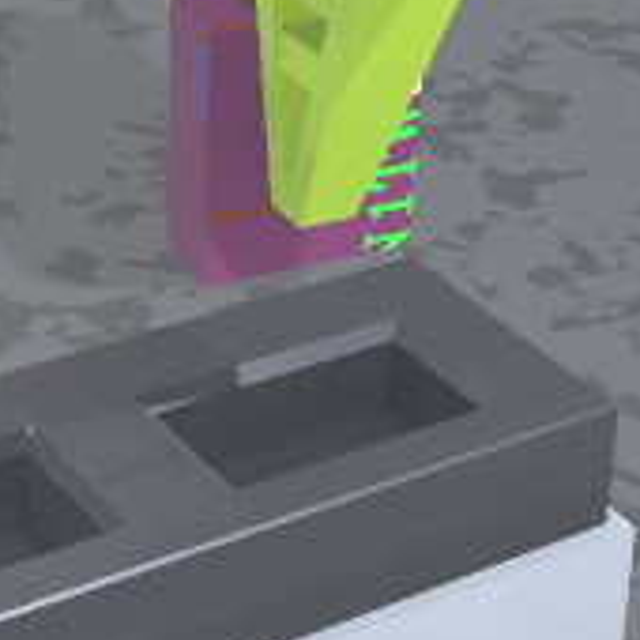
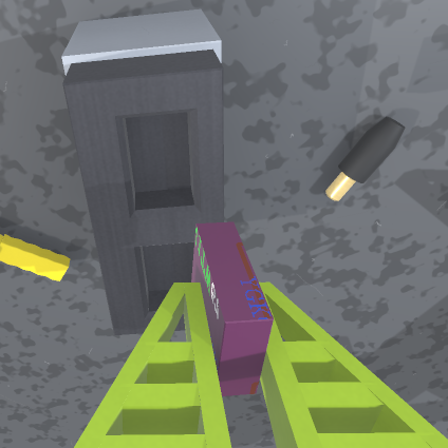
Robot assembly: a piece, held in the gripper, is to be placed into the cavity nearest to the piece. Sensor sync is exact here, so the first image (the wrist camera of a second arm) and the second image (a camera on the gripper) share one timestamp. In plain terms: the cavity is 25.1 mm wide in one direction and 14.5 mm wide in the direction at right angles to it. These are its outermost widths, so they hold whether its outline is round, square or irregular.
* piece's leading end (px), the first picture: (289, 245)
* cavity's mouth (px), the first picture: (319, 399)
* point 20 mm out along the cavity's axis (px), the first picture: (321, 189)
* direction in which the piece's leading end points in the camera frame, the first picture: [-0.09, 0.77, 0.63]
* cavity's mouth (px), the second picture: (161, 167)
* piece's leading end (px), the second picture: (210, 258)
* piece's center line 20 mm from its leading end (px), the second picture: (241, 357)
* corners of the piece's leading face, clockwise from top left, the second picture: (195, 223), (233, 221), (224, 289), (190, 291)
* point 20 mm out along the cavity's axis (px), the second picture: (166, 227)
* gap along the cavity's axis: 20.5 mm
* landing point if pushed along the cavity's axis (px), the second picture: (196, 193)
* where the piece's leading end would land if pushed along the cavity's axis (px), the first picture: (289, 466)

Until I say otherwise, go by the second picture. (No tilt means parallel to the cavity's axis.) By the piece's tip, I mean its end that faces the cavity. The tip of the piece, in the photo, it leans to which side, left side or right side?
left

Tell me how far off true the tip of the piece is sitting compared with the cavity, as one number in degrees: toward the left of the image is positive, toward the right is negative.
4°

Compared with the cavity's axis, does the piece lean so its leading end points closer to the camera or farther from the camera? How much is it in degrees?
0 degrees

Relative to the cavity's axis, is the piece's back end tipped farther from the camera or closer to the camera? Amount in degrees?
0 degrees

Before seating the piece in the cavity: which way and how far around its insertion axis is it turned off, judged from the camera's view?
clockwise 6°

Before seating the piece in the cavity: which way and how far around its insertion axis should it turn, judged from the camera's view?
counterclockwise 6°

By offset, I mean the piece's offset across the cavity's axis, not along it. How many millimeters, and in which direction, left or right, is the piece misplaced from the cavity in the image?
7.2 mm, right

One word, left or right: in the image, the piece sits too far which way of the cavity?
right

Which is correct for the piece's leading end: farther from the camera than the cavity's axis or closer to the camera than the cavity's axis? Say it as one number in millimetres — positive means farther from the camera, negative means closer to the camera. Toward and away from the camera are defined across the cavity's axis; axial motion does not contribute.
8.5
